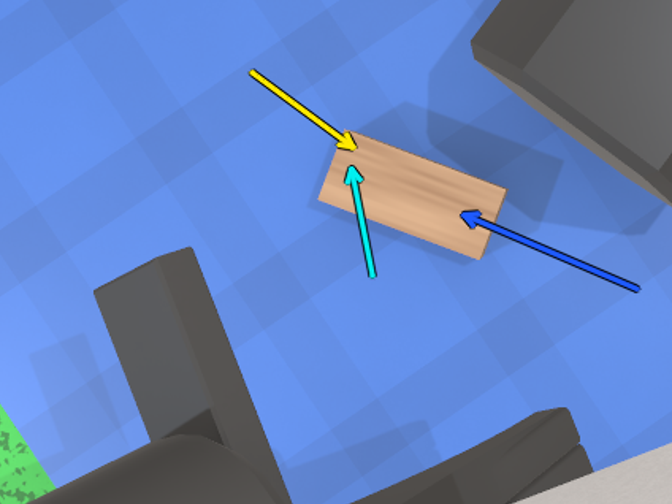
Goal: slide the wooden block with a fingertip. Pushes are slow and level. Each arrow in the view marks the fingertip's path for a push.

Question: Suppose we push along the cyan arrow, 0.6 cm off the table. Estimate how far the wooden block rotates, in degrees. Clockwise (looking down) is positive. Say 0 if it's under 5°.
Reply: 32
